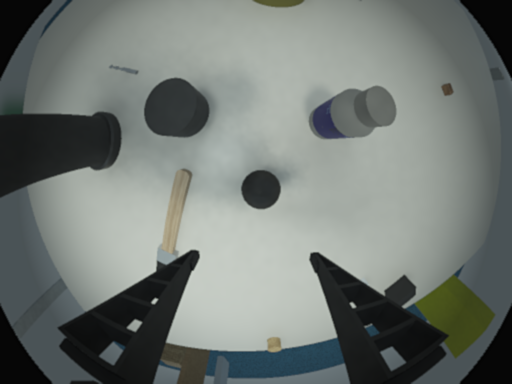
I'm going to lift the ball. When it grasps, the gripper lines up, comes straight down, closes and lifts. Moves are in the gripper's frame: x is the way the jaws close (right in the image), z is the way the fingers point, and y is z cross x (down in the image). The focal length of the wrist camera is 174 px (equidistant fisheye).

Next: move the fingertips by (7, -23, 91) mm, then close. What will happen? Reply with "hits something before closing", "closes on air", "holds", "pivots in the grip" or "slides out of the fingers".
holds
